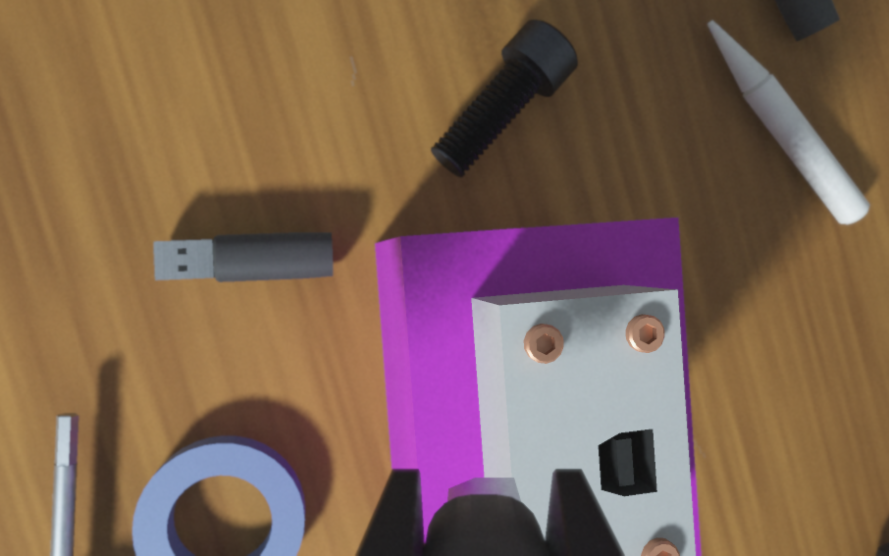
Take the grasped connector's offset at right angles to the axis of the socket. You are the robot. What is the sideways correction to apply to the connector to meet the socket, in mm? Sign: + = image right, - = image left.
+23.6 mm
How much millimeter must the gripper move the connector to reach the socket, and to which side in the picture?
23.6 mm to the right
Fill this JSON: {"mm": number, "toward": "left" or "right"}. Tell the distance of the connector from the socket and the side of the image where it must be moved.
{"mm": 23.6, "toward": "right"}
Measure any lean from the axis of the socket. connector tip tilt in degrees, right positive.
11
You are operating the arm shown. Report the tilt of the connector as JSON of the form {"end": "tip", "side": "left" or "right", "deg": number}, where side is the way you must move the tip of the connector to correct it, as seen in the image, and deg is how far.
{"end": "tip", "side": "left", "deg": 11}
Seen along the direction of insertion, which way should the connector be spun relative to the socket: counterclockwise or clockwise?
It should be spun counterclockwise.
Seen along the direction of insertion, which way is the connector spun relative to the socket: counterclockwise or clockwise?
It's spun clockwise.
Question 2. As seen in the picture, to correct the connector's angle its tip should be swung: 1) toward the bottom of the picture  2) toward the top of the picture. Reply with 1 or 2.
2
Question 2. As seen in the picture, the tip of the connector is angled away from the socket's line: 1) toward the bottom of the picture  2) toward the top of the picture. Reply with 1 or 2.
1
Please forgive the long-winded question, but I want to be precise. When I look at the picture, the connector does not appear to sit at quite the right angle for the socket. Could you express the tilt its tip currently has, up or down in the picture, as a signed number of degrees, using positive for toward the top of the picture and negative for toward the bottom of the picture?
-4°
